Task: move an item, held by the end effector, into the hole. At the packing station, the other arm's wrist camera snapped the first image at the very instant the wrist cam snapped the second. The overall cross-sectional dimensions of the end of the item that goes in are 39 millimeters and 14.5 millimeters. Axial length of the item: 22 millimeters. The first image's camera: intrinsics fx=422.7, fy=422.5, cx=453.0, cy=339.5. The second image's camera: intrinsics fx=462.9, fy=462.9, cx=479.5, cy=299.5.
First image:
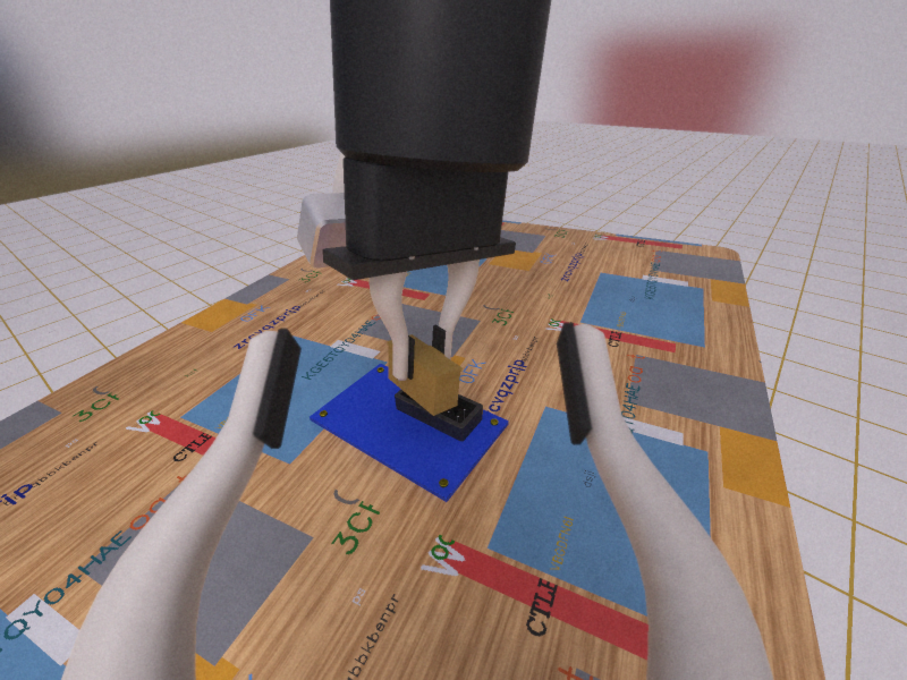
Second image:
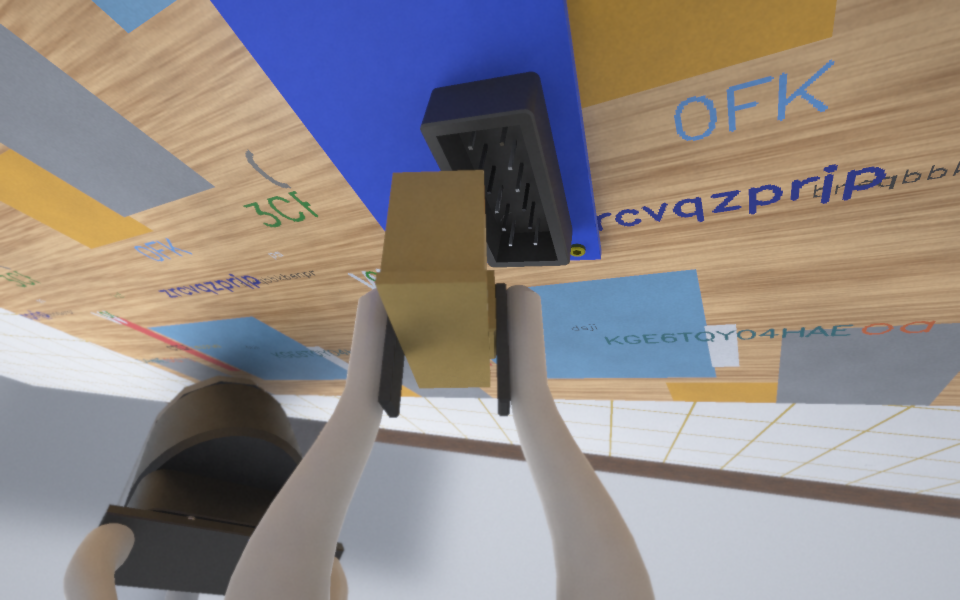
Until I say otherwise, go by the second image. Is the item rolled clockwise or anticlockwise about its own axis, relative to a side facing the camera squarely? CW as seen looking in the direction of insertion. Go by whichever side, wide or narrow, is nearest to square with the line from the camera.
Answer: Anticlockwise

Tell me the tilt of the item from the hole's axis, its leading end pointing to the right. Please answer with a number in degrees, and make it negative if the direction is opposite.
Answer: -9.3

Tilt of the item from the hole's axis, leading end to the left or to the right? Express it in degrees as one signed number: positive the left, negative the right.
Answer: 9.3

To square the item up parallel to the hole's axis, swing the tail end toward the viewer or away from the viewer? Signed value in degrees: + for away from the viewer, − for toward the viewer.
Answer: 3.8

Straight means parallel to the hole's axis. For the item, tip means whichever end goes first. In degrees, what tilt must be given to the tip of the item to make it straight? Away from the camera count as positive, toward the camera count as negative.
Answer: -3.8°

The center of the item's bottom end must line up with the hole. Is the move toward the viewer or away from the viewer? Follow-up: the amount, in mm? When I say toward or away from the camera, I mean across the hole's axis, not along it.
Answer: 1 mm toward

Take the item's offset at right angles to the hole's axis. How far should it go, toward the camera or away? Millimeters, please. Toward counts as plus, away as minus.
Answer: +1 mm

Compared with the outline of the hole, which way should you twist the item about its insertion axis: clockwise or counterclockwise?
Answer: Twist it counterclockwise.

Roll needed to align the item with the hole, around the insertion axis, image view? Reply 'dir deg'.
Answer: ccw 15.4

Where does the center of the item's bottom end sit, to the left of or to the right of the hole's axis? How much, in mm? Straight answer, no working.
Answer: 10 mm left

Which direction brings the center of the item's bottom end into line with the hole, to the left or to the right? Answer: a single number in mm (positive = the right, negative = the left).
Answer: 10
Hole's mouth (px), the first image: (437,399)
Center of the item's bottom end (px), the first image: (421,391)
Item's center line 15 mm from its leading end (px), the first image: (422,366)
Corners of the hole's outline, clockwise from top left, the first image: (399,394), (417,379), (477,405), (460,423)
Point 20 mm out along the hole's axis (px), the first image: (435,370)
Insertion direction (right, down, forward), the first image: [0.03, 0.82, 0.57]
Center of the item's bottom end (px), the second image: (449,244)
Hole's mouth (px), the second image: (505,207)
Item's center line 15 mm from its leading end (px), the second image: (446,311)
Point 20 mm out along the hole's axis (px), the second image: (490,291)
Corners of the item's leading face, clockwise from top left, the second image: (392,171), (483,168), (488,295), (425,296)
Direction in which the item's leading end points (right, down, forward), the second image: [0.00, -0.86, 0.51]
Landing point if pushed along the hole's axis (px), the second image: (459,201)
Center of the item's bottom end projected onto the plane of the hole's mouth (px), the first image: (422,407)
